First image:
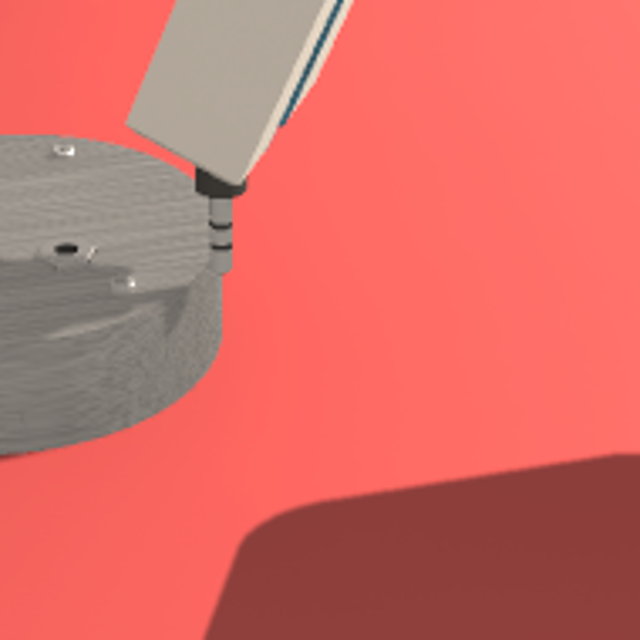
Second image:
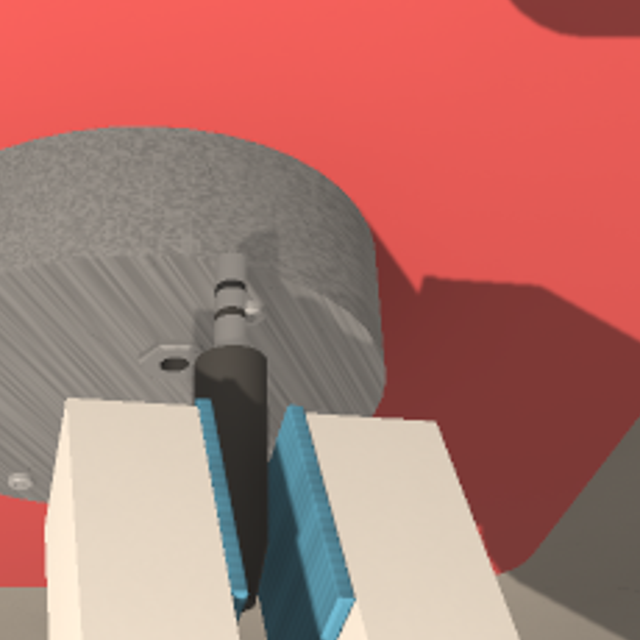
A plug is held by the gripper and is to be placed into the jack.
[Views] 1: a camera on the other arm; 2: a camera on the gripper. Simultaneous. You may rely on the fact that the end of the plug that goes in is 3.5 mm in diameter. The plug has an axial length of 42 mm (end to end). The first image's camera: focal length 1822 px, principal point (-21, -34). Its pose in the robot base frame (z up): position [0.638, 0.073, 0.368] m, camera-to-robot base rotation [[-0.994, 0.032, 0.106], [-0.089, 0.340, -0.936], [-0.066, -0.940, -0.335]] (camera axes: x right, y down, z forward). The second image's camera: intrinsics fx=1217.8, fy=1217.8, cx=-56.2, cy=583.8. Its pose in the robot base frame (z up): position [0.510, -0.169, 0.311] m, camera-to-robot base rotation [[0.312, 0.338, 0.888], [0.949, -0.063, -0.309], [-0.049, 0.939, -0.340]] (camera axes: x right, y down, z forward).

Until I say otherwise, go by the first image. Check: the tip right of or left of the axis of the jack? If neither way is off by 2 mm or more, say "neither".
right
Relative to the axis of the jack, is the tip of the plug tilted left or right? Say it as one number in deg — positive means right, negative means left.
-1
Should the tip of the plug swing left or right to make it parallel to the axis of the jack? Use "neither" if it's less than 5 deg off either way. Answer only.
neither
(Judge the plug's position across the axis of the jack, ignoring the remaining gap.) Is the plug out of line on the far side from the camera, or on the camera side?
On the camera side, 10.6 mm.
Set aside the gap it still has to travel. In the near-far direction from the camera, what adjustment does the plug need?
Move it farther from the camera.
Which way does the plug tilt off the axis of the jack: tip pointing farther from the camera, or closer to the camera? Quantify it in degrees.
2 deg closer
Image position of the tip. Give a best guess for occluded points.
(221, 270)
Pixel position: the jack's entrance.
(66, 249)
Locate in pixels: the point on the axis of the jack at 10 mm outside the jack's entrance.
(63, 194)
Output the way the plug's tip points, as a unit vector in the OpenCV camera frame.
[0.05, 0.95, 0.31]
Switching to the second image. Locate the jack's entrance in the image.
(174, 364)
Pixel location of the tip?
(230, 257)
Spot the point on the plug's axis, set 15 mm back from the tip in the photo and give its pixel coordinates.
(230, 372)
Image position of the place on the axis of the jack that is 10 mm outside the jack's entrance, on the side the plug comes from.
(175, 430)
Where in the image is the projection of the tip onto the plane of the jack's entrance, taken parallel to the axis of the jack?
(230, 247)
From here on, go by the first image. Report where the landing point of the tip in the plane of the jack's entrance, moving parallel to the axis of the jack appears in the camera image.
(221, 278)
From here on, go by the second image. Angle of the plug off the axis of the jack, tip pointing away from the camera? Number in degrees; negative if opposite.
+1
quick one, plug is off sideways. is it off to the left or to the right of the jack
to the right
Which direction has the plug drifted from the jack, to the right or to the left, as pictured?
It has drifted to the right.
